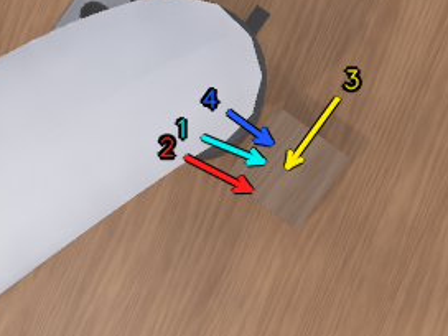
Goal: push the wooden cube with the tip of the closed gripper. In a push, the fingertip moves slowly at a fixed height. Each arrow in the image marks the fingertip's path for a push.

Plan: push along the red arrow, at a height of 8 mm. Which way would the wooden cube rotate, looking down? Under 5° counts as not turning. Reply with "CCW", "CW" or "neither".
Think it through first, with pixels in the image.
The push goes from (186, 157) to (249, 189).
In the image, it goes mostly right.
The center of mass is at (286, 169).
The push's line passes below the center of mass.
Pushing right, below the center of mass, turns it counterclockwise.
Answer: CCW
